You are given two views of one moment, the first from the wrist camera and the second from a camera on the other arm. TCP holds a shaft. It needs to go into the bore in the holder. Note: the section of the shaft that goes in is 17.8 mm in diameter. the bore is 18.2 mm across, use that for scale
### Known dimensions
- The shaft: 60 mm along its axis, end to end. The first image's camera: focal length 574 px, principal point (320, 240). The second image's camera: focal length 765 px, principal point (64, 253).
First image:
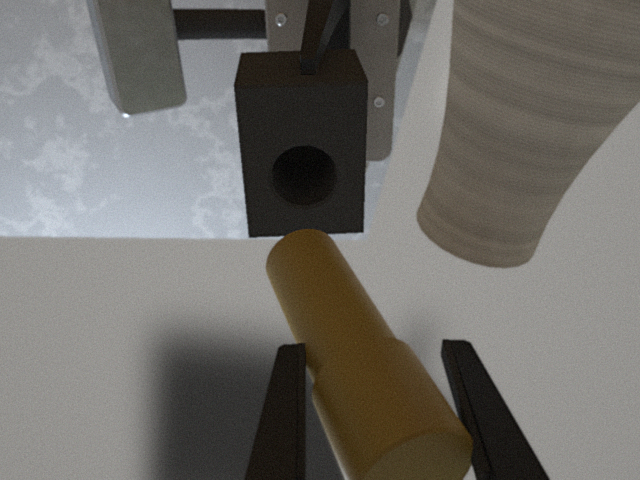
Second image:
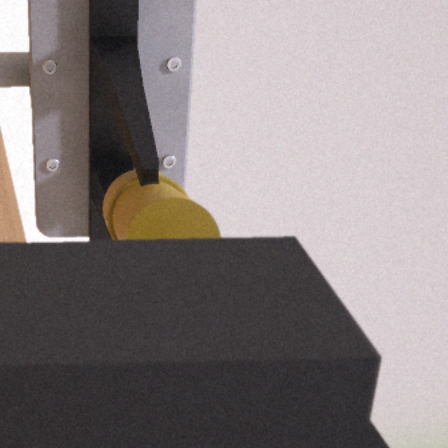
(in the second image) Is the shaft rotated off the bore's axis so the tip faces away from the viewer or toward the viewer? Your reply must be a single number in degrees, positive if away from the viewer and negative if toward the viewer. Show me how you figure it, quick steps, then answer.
Tip at (173, 245)
50 mm back along its center line: (145, 212)
If it were straight, that would be at (144, 160)
The difference has a component of 47.5 px away from the viewer
At about 3.79 px/mm, that's 47.5 / 3.79 = 12.5 mm
Its tail end leans asin(12.5 / 50) = 14° that way, so its tip points toward the viewer
So: -14
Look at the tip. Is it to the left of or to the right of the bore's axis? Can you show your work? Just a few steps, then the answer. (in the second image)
Tip at (173, 245), bore at (154, 338)
Gap along the axis ≈ 29.9 mm
Pushed straight in, it lands at (202, 327)
Its miss has a component of 49.0 px to the right
Scale that way ≈ 6.72 px/mm
Offset = 49.0 / 6.72 = 7.3 mm
So: Right
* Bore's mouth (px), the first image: (304, 177)
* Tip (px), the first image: (302, 261)
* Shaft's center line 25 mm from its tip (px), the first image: (338, 329)
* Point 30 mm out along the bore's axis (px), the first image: (309, 236)
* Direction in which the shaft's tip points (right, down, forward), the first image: [-0.31, -0.52, 0.80]
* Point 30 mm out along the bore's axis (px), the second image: (134, 254)
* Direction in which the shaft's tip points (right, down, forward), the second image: [0.00, 0.17, -0.98]
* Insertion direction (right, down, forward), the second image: [0.01, 0.42, -0.91]
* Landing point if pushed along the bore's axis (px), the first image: (298, 200)
